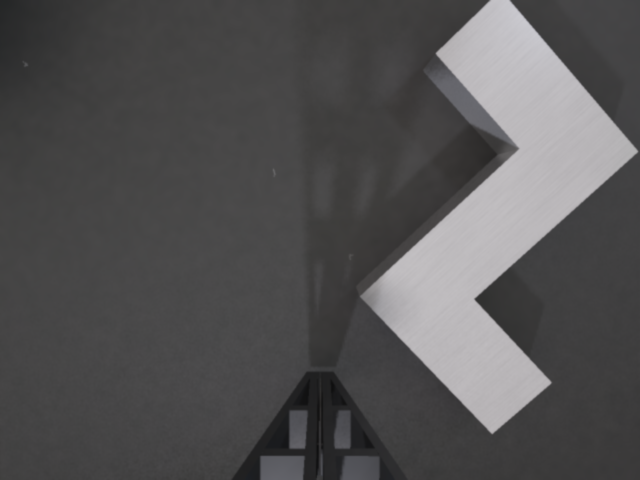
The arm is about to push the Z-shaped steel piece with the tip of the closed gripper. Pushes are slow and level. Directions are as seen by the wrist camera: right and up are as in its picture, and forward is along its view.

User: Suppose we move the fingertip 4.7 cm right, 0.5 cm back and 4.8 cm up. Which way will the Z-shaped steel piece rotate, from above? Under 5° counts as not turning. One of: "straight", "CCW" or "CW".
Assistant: straight

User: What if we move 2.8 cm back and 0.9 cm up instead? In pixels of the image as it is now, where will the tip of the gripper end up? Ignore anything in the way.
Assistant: (320, 387)
